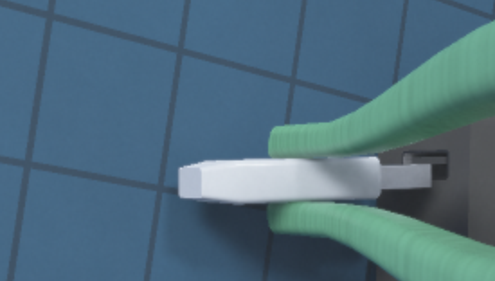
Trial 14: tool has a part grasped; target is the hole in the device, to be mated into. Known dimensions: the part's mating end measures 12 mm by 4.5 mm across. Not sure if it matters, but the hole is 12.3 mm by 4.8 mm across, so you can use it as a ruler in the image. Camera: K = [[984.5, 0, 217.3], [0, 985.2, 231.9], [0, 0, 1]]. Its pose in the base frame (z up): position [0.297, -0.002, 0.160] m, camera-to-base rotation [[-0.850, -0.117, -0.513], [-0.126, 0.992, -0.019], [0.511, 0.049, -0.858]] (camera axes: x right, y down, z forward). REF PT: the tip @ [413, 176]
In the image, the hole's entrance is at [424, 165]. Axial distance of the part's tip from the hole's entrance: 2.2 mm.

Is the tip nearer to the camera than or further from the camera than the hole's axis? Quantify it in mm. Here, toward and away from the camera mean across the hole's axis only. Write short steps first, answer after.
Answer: Tip at [413, 176], hole at [424, 165]
Gap along the axis ≈ 2.2 mm
Pushed straight in, it lands at [422, 176]
Its miss has a component of 2.4 px further from the camera
Scale that way ≈ 3.57 px/mm
Offset = 2.4 / 3.57 = 0.7 mm
Answer: 0.7 mm further

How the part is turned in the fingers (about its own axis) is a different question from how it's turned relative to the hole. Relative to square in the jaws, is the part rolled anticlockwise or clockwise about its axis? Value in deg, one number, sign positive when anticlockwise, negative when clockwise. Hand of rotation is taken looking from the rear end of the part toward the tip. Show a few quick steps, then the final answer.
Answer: Across its tip, its midline runs from [413, 164] to [413, 187]
Square in the fingers, that would run from [413, 164] to [413, 187]
So it's rolled about 0°
Answer: 0

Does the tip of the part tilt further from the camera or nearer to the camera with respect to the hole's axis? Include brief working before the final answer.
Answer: If it were straight, the part would be seen about 48° from end-on
It's seen about 56° from end-on
Its rear end leans 56 - 48 = 8° further from the camera, so its tip points nearer to the camera
Answer: Nearer

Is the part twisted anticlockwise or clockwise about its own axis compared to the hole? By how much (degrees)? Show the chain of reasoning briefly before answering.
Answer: Across its tip, its midline runs from [413, 164] to [413, 187]
Matched to the hole, that would run from [413, 164] to [413, 187]
So it's rolled about 0°
Answer: 0°

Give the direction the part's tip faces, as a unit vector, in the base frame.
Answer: [-0.98, -0.17, 0.14]

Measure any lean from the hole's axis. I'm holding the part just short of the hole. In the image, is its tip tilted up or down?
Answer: Up

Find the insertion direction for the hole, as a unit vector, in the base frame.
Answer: [-0.99, -0.13, 0.00]

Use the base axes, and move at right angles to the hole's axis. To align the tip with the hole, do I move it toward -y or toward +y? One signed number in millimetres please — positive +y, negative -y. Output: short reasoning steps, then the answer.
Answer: Move toward the bottom of the picture ≈ -2.2 mm, along [-0.13, 0.99, -0.02]
Move further from the camera ≈ -0.7 mm, along [0.00, -0.02, -1.00]
y: -2.2 × 0.99 + -0.7 × -0.02 = -2.2 mm
Answer: -2.2

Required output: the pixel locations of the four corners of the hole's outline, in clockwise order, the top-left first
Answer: [403, 153], [447, 151], [447, 177], [403, 177]

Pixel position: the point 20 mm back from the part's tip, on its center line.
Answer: [321, 178]

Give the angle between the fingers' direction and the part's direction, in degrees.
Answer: 98

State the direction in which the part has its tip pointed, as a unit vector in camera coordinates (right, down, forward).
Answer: [0.92, -0.05, 0.39]
